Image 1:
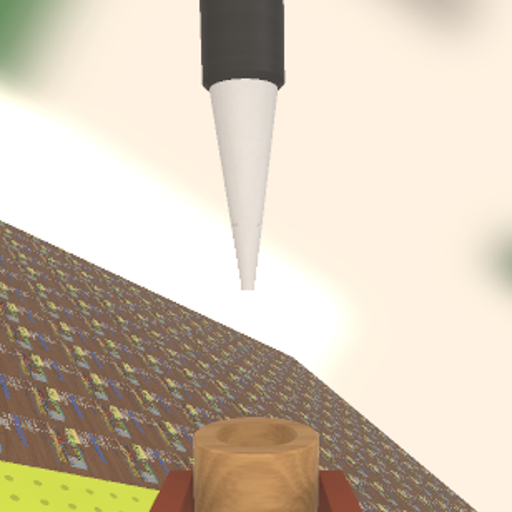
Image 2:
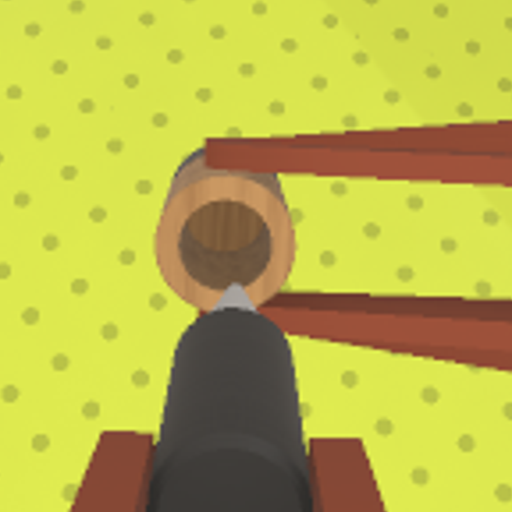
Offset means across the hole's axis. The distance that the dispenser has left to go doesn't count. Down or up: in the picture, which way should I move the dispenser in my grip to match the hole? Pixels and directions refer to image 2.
up

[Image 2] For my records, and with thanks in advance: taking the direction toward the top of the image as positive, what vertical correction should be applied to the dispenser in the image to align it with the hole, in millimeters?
+2 mm

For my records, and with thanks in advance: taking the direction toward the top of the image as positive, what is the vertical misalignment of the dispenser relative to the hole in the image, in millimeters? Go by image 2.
-2 mm

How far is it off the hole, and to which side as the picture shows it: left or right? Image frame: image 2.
1 mm to the right
